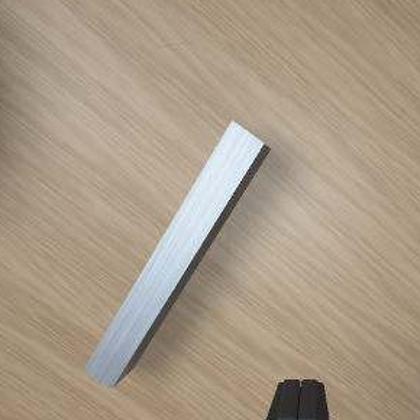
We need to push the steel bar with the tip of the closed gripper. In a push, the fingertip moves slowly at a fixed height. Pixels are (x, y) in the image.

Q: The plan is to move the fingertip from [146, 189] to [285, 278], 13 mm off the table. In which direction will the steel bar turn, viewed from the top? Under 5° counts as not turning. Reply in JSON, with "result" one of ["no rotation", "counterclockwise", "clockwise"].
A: {"result": "clockwise"}
